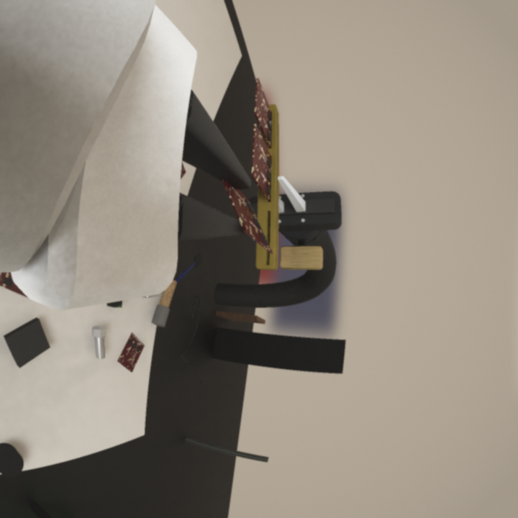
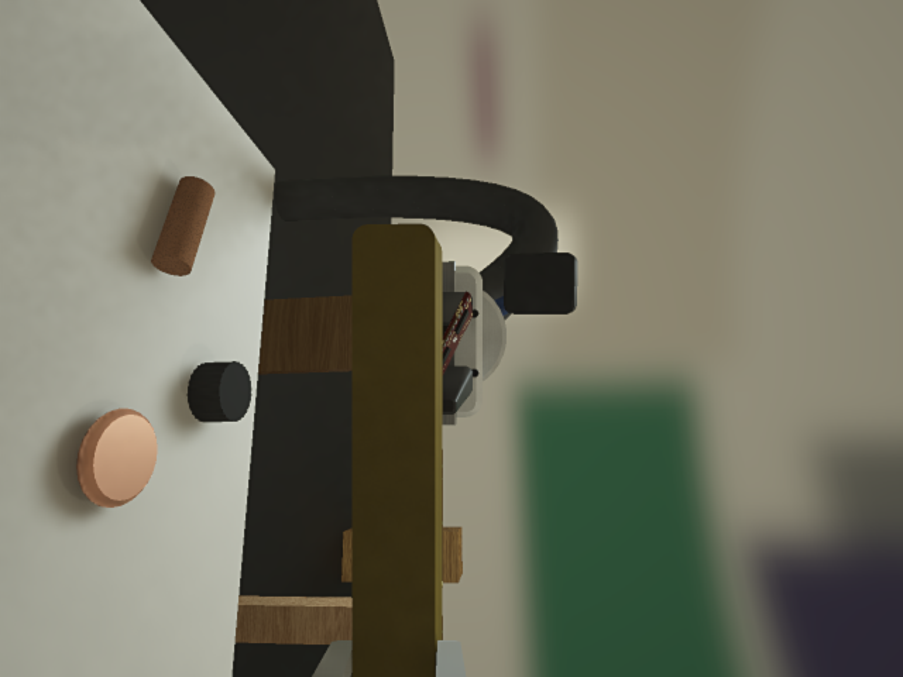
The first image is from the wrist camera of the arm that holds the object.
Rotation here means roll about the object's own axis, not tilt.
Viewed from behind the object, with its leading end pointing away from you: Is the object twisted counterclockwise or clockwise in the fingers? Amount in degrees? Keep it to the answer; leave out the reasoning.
27 degrees counterclockwise
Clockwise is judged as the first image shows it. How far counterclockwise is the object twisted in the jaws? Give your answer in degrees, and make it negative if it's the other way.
27
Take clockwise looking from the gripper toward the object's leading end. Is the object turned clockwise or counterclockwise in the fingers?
counterclockwise
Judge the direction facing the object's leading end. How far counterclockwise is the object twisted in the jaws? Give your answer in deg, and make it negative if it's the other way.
-27
